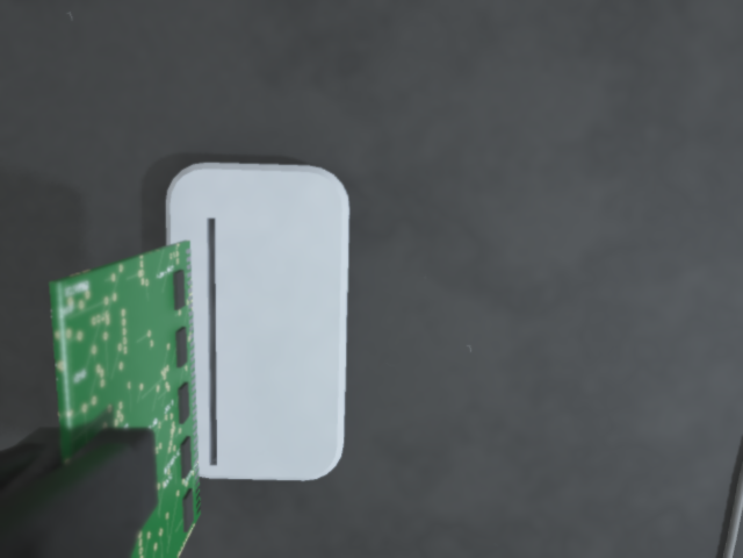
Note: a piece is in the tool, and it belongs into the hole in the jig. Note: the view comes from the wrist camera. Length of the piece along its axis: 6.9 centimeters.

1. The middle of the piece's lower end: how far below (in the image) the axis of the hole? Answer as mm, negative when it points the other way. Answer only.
4
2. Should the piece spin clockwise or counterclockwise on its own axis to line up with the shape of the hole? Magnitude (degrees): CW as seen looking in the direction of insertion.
clockwise, 1°
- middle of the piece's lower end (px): (192, 381)
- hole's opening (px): (212, 345)
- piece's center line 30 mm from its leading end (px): (154, 424)
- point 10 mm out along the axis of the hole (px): (203, 354)
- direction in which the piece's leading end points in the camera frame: [-0.01, -0.15, 0.99]
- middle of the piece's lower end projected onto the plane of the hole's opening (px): (212, 358)
